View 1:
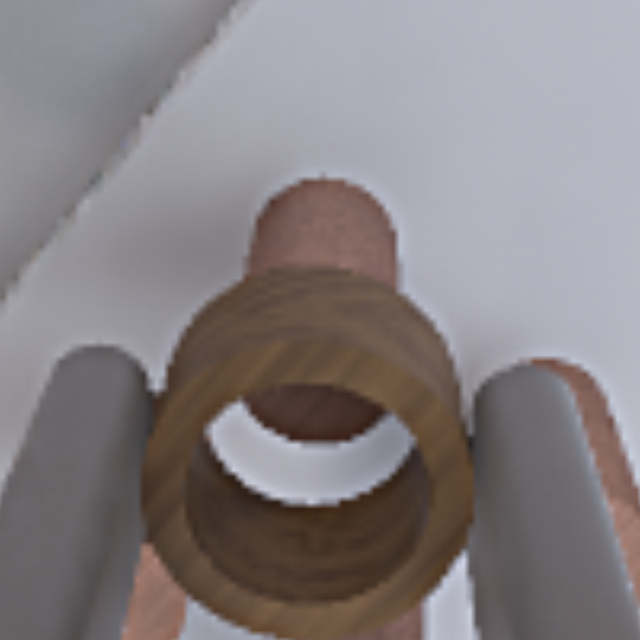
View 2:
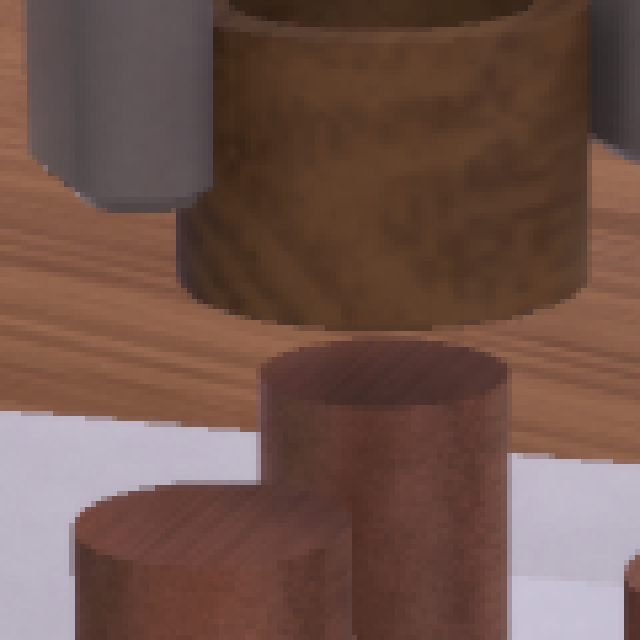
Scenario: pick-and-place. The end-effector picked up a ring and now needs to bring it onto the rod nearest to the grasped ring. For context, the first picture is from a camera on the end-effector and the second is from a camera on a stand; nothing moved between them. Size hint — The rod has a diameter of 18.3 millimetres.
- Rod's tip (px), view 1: (318, 365)
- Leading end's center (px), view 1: (311, 405)
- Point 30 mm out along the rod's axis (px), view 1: (312, 495)
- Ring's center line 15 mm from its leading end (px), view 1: (308, 471)
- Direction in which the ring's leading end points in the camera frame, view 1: [0.01, -0.46, 0.89]
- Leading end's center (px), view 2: (383, 277)
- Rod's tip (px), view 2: (384, 372)
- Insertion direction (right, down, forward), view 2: [0.00, 0.97, 0.25]
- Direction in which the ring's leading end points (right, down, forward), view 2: [0.00, 0.97, 0.25]
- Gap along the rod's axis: 7.5 mm
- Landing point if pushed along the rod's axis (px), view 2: (383, 377)
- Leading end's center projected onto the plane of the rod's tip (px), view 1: (313, 376)
